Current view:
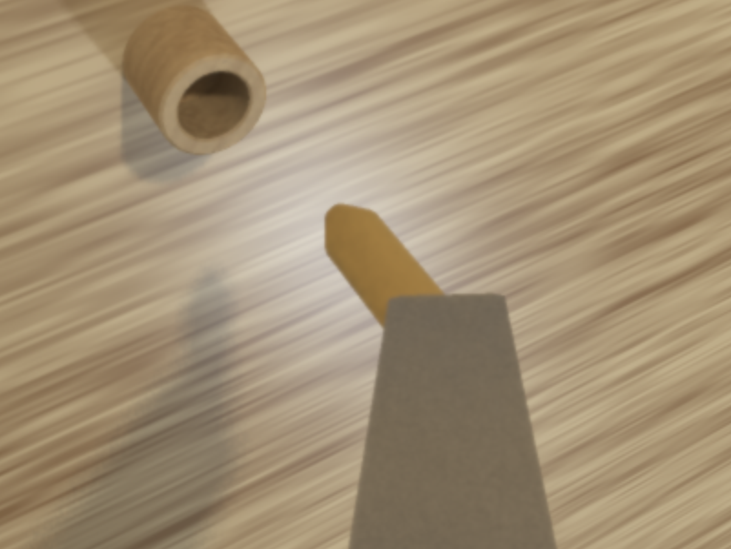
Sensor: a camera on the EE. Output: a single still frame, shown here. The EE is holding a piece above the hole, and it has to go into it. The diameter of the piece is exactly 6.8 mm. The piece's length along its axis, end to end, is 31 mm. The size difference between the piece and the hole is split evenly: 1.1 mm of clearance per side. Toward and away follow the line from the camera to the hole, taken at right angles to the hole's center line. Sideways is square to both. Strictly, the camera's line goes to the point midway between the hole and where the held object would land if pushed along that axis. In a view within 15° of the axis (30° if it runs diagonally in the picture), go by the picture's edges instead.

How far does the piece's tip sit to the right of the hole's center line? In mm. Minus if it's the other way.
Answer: 3.2
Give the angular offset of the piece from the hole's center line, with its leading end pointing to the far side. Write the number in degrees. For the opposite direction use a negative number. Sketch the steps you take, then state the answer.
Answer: If it were straight, the piece would be seen about 43° from end-on
It's seen about 43° from end-on
Its back end leans 43 - 43 = 0°
Final answer: 0
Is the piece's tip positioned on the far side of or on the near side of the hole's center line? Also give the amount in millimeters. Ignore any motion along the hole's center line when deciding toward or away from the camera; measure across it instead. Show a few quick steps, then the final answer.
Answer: Leading end at [337, 215], hole at [214, 106]
Gap along the axis ≈ 22.2 mm
Pushed straight in, it lands at [258, 117]
Its miss has a component of 35.2 px to the far side
Scale that way ≈ 6.67 px/mm
Offset = 35.2 / 6.67 = 5.3 mm
Final answer: far side, 5.3 mm
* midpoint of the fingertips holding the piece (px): [447, 347]
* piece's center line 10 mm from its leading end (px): [379, 267]
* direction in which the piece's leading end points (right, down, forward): [-0.50, -0.37, 0.78]
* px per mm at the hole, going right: 8.7
